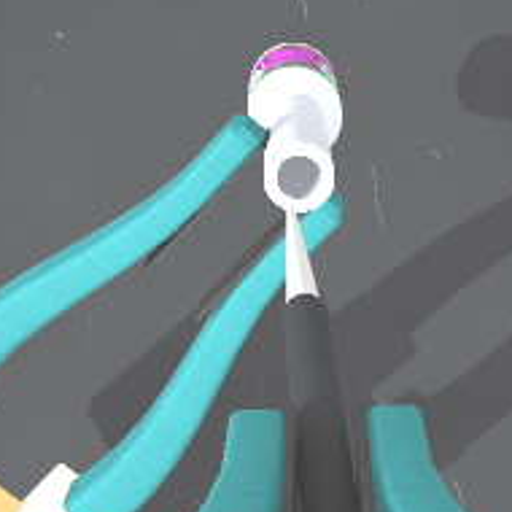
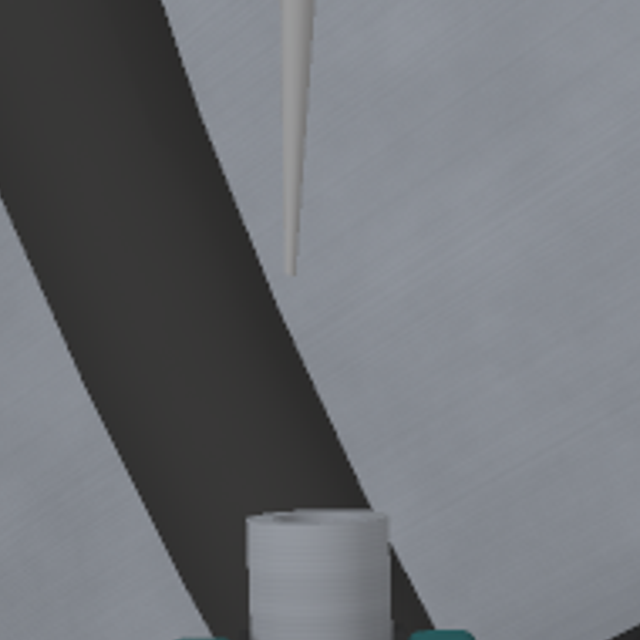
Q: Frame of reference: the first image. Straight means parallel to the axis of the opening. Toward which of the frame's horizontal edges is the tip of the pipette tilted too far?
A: Toward the top edge
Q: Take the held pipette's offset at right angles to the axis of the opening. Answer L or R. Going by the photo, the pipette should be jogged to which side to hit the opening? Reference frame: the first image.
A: R
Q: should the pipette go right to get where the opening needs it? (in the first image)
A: yes
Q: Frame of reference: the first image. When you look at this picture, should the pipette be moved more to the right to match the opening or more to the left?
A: right
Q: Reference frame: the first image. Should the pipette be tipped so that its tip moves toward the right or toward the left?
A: Its tip should move toward the right.
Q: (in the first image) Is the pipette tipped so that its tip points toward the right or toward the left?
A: Its tip points toward the left.
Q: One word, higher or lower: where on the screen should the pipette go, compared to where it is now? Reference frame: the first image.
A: lower
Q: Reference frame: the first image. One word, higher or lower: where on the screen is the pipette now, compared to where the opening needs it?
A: higher
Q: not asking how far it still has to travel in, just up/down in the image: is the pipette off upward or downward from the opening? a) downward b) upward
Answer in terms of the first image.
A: b
